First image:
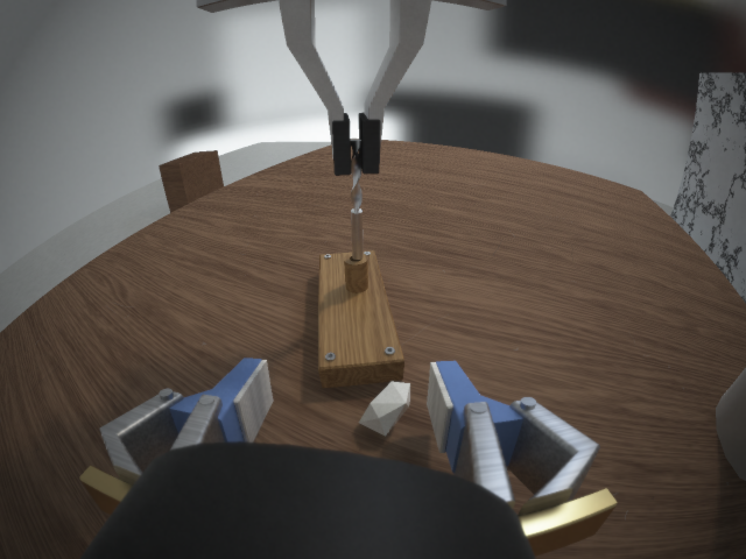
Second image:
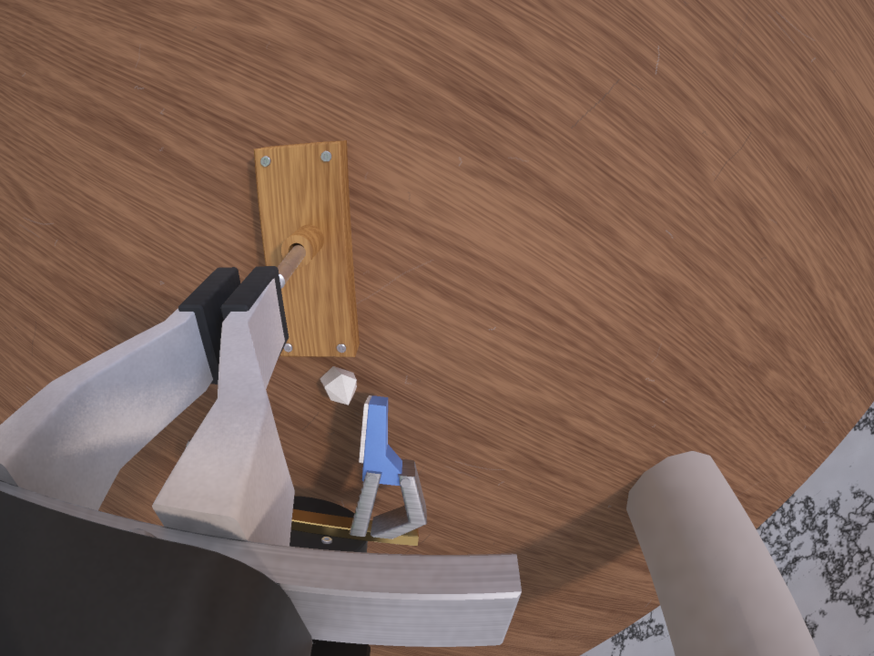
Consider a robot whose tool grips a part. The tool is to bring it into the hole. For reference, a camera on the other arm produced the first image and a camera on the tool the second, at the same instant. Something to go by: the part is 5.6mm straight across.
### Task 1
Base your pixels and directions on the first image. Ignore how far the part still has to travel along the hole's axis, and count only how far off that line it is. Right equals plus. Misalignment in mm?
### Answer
1.0 mm

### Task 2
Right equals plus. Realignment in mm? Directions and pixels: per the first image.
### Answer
-1.0 mm

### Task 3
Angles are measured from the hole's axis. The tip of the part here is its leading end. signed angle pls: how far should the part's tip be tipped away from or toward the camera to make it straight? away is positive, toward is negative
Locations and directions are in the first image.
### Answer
-4°

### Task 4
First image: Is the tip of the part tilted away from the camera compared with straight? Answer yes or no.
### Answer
yes
